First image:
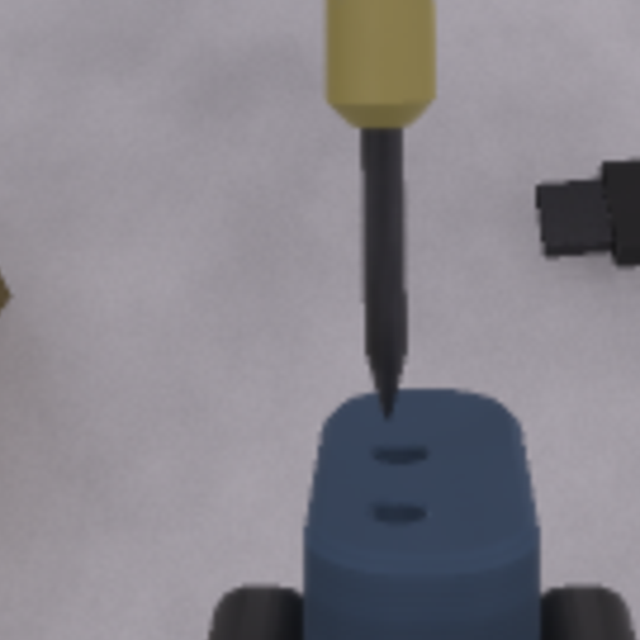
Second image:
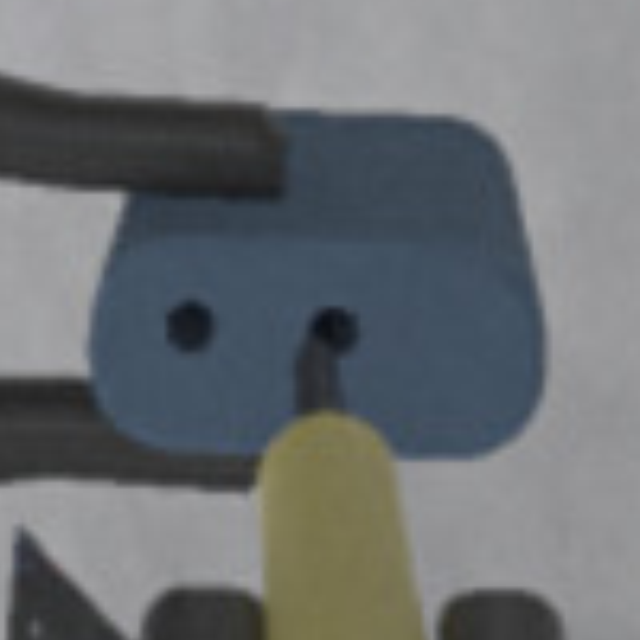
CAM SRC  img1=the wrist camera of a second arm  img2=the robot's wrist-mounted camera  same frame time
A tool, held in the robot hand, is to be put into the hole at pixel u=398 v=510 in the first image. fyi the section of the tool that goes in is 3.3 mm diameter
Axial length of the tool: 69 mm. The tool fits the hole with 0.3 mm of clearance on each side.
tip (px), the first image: (387, 417)
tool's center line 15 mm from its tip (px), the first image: (383, 214)
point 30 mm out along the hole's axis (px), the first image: (398, 77)
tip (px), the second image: (311, 337)
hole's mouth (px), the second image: (189, 328)
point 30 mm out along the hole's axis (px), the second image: (152, 524)
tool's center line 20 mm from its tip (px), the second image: (325, 456)
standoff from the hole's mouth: 3.2 mm
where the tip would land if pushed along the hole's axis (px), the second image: (312, 320)
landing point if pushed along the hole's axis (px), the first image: (387, 461)

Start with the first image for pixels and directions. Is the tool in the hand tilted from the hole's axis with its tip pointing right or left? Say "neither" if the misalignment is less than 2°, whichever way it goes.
neither

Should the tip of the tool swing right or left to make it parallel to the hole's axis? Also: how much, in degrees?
1° left

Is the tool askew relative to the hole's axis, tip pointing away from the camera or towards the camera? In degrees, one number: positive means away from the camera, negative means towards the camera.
-4

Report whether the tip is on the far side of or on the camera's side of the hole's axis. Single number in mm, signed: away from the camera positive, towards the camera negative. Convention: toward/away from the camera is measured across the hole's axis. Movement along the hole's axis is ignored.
+9.3

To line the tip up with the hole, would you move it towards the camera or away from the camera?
towards

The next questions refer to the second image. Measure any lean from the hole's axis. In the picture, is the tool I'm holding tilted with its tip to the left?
Yes

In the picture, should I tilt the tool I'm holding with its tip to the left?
No
